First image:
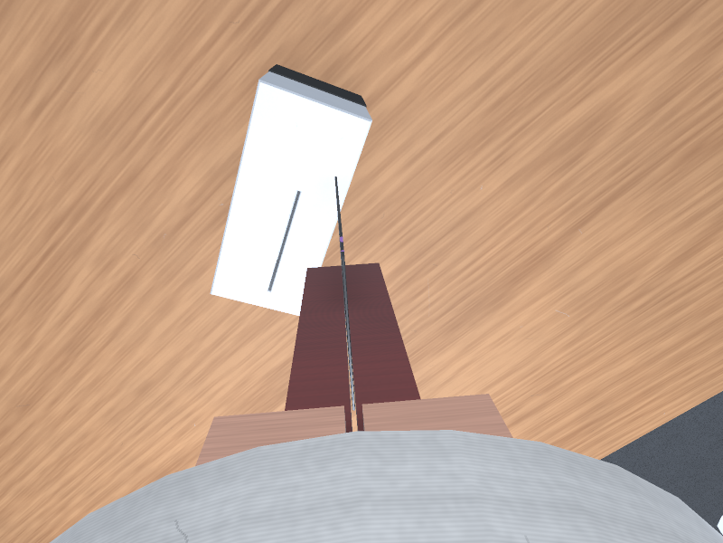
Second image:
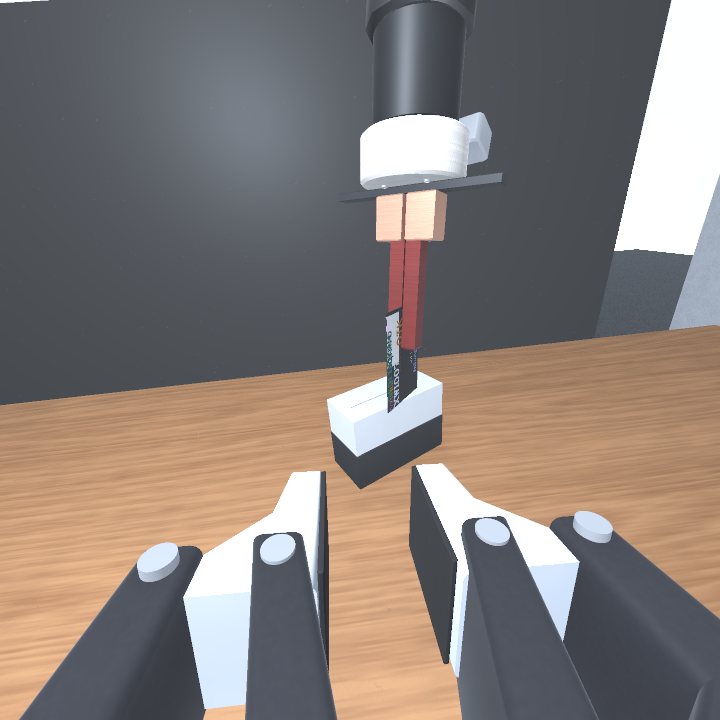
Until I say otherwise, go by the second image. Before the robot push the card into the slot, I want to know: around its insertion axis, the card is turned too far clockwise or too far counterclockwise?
Too far counterclockwise
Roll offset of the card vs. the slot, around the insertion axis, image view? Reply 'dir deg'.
ccw 22.1
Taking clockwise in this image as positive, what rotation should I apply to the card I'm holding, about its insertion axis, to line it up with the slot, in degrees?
+22.1°
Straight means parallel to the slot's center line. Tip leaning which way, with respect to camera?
Toward the camera.
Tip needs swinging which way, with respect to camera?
Away from the camera.
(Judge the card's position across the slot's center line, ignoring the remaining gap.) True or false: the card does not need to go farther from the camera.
False
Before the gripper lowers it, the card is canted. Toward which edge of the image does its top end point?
Right
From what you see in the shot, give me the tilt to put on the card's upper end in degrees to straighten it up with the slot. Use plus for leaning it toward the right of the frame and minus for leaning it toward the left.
-1.8°
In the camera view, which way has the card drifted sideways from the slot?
To the right
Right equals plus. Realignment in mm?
-25.3 mm
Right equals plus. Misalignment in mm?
25.3 mm
